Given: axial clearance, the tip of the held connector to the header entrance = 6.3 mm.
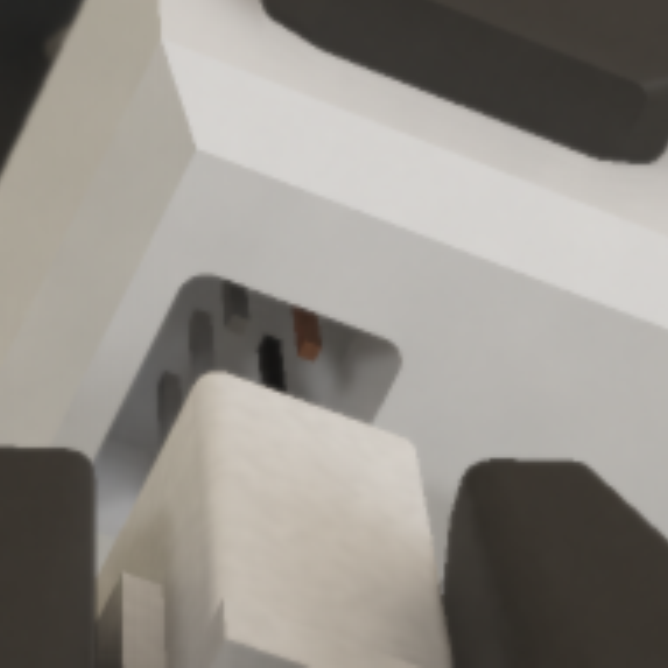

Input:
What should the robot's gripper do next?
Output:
It's lined up and straight, so push it straight in.
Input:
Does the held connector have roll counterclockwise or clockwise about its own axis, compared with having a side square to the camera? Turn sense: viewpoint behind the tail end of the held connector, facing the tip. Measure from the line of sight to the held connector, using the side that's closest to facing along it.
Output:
clockwise
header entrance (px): x=236, y=434
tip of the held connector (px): x=249, y=527
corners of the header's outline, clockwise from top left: x=190, y=265, x=411, y=348, x=281, y=596, x=63, y=520
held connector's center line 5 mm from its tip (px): x=255, y=610
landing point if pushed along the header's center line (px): x=241, y=432
